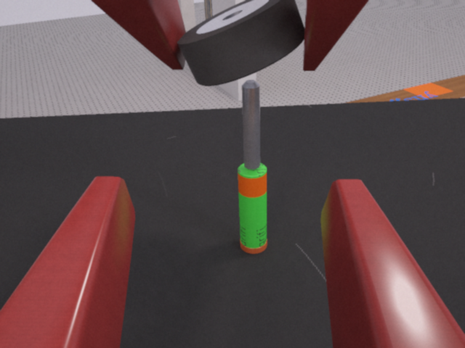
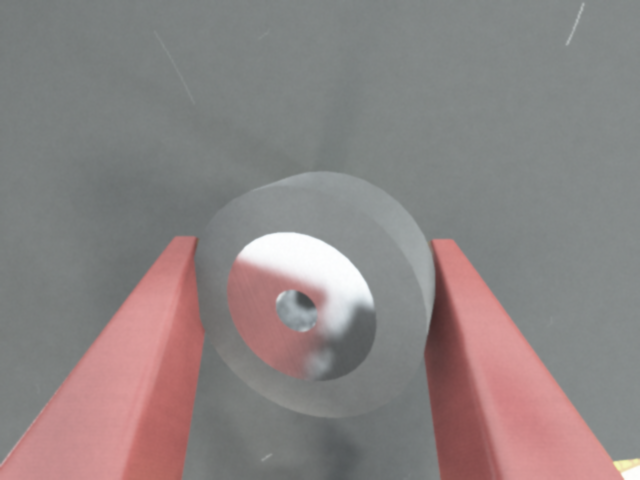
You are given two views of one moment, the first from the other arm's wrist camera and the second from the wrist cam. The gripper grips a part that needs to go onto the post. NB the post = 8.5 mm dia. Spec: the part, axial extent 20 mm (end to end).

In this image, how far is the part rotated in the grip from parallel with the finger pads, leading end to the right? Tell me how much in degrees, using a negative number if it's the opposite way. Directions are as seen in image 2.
22
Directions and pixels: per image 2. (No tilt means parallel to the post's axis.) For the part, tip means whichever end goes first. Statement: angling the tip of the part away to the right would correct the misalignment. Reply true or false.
false
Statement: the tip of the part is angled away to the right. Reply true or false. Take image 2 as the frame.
true
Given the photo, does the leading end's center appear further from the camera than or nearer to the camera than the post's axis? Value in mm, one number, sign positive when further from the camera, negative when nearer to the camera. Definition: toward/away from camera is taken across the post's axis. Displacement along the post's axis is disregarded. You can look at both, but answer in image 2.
0.0
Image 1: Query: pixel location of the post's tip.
(250, 81)
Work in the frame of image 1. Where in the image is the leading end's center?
(250, 57)
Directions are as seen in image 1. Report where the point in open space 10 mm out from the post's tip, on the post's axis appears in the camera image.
(250, 60)
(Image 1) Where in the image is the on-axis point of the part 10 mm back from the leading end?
(241, 36)
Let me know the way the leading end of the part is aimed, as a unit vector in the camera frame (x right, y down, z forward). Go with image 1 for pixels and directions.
[0.40, 0.80, 0.45]
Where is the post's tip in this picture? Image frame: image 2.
(326, 259)
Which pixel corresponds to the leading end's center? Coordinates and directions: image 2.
(328, 274)
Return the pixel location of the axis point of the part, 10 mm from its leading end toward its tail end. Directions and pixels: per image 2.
(313, 291)
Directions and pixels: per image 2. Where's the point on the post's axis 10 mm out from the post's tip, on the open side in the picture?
(328, 272)
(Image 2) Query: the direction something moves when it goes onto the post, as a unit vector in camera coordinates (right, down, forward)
[0.00, -0.29, 0.96]
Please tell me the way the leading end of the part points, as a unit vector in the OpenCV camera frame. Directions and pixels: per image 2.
[0.36, -0.29, 0.88]
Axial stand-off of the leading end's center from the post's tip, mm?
11.1 mm
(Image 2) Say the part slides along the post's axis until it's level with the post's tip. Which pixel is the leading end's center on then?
(327, 259)
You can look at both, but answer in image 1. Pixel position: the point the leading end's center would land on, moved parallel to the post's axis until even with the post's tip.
(250, 81)
